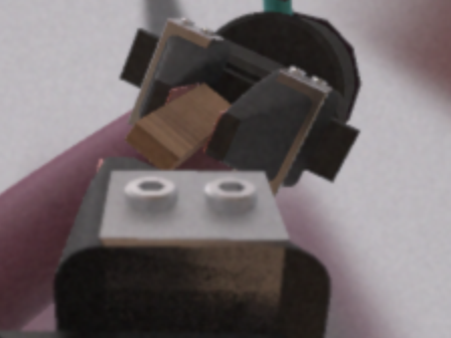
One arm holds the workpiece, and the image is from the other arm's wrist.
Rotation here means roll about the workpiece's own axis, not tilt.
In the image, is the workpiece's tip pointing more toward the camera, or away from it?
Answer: toward

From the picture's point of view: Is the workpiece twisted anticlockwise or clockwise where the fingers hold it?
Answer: clockwise

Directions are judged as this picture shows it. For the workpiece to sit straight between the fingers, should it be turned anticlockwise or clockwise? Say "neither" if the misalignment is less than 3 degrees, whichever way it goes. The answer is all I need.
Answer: anticlockwise
